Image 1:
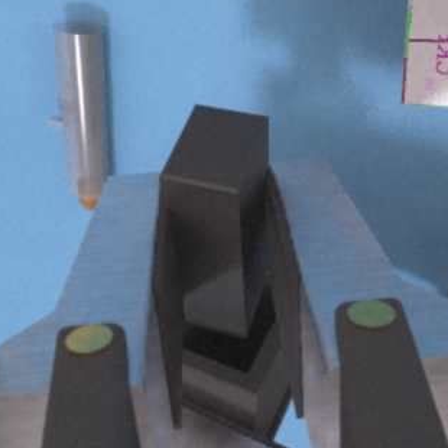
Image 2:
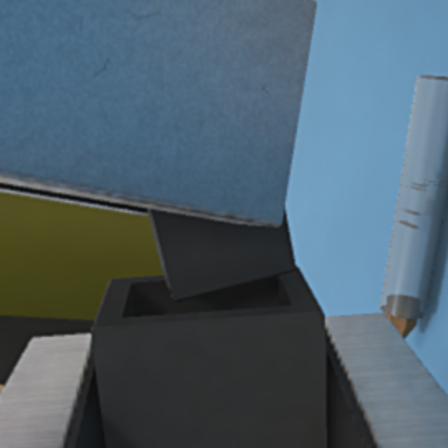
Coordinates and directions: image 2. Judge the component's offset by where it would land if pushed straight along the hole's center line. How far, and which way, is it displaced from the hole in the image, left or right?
3.1 mm right

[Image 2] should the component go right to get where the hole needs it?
no

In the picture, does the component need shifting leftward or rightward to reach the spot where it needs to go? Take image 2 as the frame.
It needs shifting leftward.

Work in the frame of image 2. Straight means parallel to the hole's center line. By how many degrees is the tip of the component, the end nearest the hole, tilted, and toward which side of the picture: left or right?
9° to the right

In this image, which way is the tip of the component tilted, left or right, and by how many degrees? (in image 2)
Right, 9 degrees

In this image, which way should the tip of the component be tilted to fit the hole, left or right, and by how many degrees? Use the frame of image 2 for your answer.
Left, 9 degrees

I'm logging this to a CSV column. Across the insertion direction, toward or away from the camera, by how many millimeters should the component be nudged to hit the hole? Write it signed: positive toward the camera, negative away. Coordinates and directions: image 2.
1.6

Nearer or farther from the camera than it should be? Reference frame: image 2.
farther
